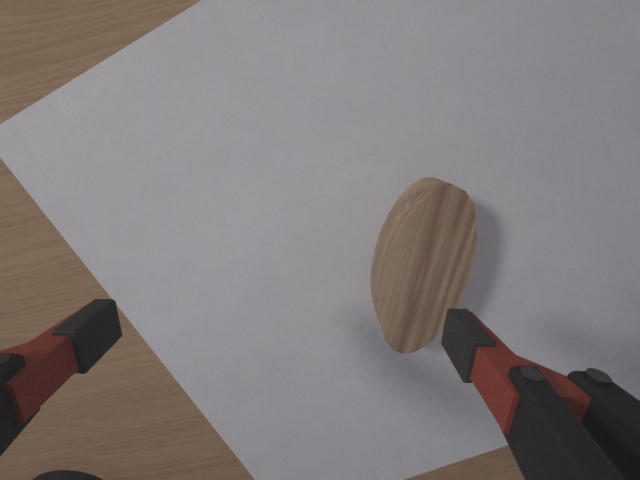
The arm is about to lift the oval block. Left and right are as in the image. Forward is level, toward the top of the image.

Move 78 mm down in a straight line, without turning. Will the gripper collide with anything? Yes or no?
Yes
